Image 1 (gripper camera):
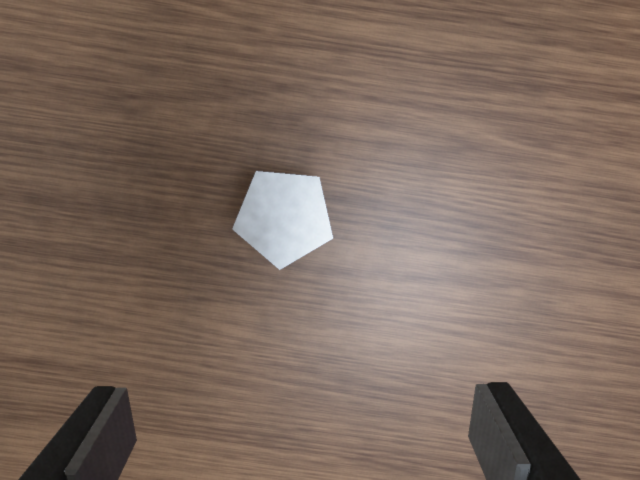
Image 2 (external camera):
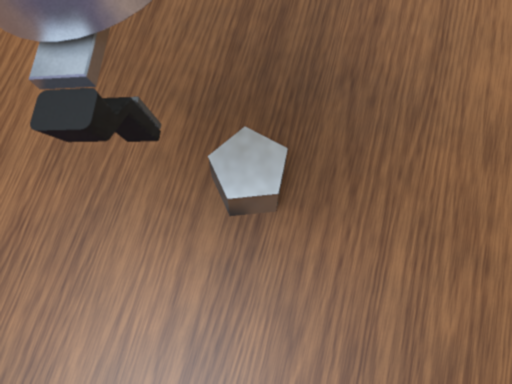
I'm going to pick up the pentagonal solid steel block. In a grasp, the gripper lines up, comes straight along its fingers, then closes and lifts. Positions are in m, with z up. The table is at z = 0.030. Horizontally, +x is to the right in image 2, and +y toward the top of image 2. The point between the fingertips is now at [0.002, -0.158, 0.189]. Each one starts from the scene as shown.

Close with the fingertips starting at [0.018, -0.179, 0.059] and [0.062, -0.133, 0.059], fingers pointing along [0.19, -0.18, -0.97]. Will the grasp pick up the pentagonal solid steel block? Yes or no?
Yes

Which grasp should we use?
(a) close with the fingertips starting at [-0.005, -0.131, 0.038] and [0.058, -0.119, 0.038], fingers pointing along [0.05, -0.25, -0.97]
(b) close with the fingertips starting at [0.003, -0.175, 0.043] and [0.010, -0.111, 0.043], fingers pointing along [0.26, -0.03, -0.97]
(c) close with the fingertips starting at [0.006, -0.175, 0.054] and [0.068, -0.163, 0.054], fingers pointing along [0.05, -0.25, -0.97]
(c)

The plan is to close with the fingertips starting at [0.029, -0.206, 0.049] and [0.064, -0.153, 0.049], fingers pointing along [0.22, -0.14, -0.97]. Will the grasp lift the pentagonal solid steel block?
No

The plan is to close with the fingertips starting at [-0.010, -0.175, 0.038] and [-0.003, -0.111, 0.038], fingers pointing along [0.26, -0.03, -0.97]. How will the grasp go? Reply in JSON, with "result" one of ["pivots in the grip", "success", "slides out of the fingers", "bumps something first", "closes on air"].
{"result": "closes on air"}

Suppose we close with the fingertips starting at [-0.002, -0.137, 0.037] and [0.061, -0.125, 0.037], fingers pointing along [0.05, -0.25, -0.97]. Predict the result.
It slips out as the fingers close.

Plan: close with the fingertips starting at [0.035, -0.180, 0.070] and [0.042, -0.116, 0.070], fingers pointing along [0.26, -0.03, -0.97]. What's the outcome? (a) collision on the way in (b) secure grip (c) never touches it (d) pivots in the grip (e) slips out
c

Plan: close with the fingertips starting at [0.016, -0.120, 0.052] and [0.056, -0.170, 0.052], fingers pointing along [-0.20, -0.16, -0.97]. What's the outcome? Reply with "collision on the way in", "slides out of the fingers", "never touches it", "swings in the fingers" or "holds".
holds
